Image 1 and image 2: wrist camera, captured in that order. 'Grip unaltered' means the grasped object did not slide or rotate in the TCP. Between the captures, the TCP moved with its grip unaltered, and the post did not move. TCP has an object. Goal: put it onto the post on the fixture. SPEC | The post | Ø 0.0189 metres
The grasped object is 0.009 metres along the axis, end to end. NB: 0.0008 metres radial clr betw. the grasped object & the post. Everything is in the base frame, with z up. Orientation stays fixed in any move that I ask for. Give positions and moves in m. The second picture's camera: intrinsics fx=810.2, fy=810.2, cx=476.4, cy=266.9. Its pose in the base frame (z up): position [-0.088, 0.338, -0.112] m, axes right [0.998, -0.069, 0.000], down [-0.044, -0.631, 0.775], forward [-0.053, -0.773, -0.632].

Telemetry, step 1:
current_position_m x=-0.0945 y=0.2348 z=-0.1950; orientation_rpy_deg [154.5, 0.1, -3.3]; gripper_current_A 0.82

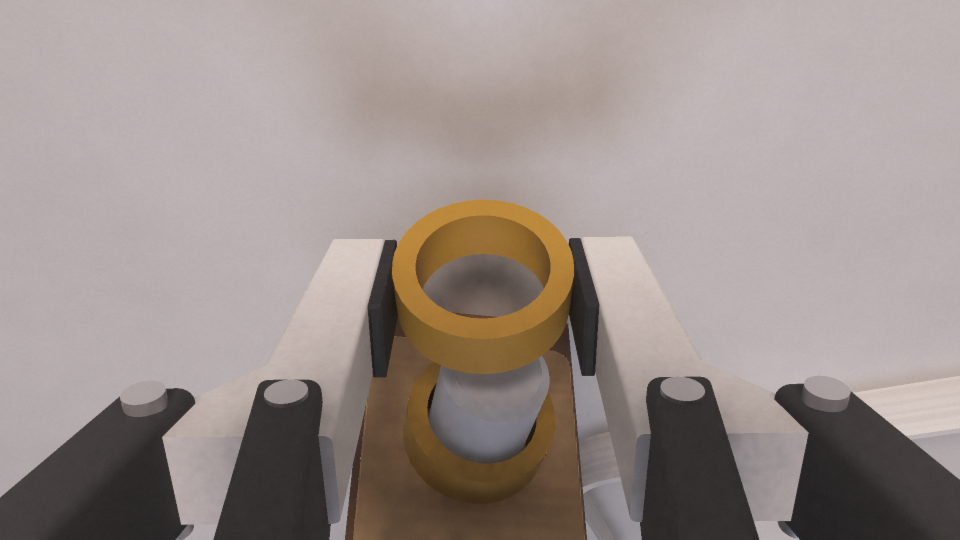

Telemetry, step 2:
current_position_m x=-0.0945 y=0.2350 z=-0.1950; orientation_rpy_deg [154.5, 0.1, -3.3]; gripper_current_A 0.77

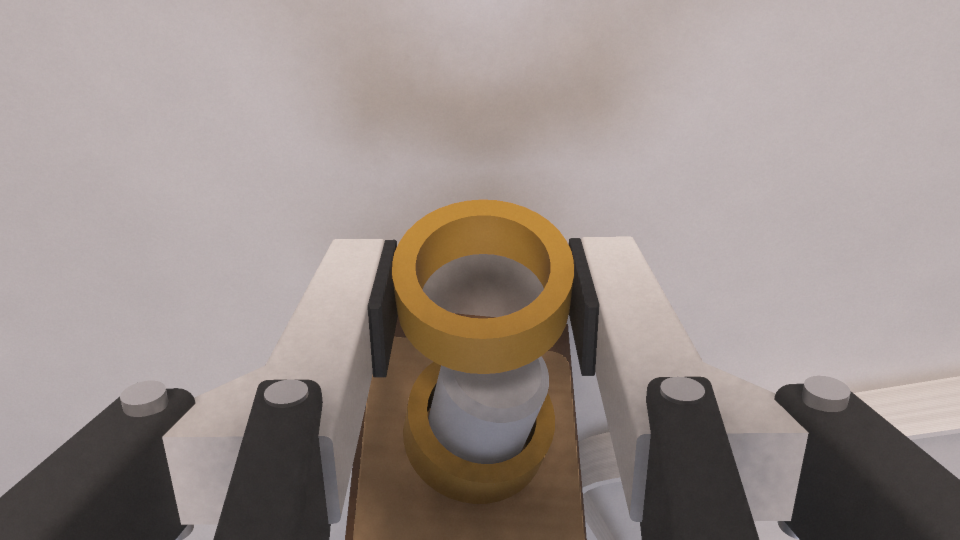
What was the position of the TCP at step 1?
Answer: x=-0.0945 y=0.2348 z=-0.1950
